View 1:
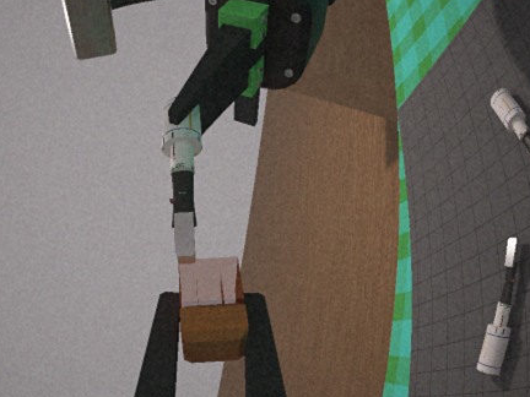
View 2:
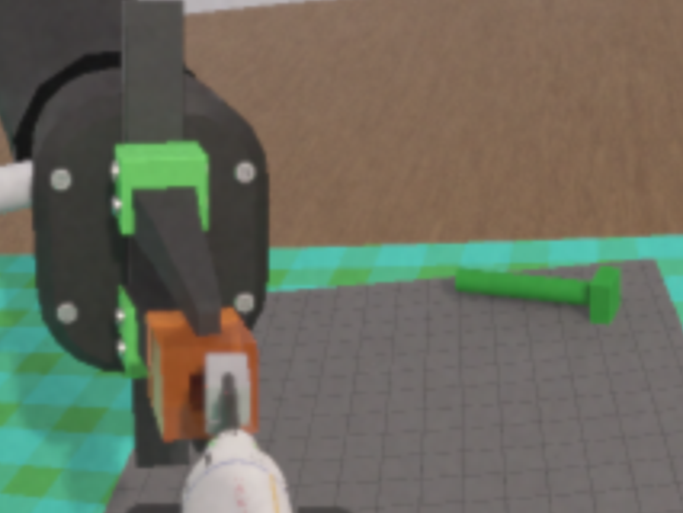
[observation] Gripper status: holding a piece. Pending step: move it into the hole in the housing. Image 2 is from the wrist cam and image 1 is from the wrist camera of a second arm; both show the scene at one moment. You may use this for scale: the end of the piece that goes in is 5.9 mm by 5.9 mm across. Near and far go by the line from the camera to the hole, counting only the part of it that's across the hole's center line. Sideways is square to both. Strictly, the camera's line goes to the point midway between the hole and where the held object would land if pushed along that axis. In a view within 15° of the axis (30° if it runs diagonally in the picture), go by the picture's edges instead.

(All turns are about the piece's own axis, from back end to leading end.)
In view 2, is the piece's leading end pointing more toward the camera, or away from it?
away
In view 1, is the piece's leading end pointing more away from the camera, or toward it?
toward
